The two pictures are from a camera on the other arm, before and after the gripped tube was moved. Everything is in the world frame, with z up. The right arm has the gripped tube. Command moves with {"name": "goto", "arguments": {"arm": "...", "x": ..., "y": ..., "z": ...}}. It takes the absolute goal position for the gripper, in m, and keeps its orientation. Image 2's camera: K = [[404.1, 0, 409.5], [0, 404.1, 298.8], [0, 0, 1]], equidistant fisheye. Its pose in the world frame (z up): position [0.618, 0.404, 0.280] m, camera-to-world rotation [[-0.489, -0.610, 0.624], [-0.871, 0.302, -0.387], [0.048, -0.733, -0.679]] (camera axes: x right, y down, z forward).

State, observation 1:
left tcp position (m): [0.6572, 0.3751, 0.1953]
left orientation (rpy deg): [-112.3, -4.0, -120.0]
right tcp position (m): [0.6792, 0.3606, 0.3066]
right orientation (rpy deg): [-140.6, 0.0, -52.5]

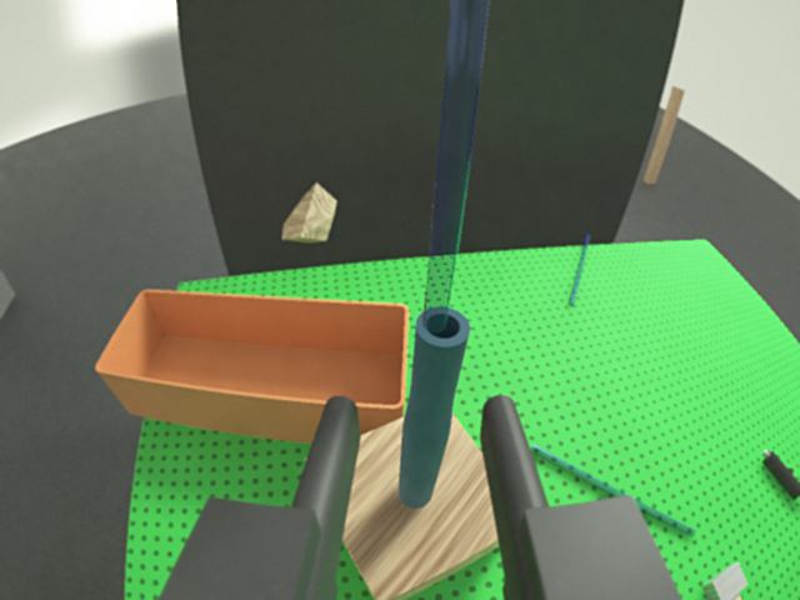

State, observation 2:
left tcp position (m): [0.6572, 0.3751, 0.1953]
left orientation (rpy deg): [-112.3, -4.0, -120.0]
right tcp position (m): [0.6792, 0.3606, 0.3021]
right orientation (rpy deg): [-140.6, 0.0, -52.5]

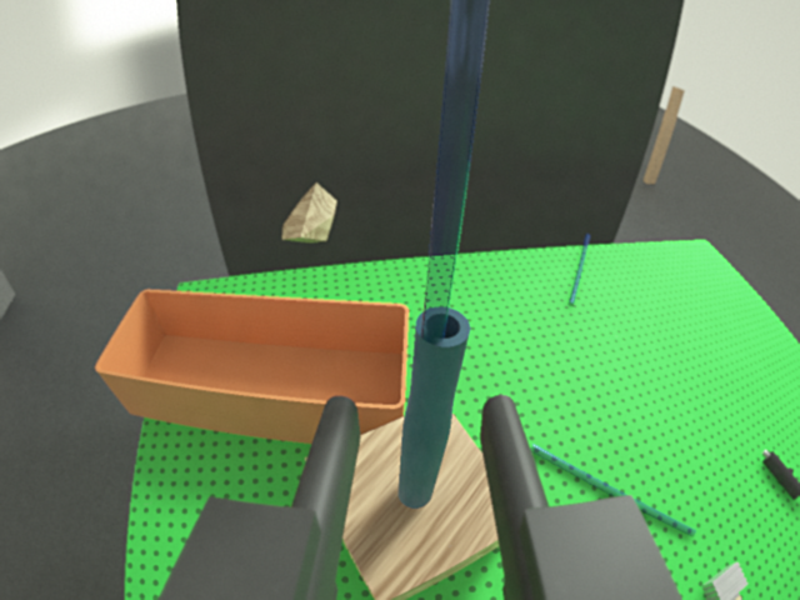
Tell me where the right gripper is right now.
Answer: [0.6792, 0.3606, 0.3021]
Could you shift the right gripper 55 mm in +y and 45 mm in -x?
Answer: {"name": "goto", "arguments": {"arm": "right", "x": 0.6342, "y": 0.4156, "z": 0.3021}}
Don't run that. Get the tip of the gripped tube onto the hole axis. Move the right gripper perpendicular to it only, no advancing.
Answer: {"name": "goto", "arguments": {"arm": "right", "x": 0.6815, "y": 0.3556, "z": 0.3021}}
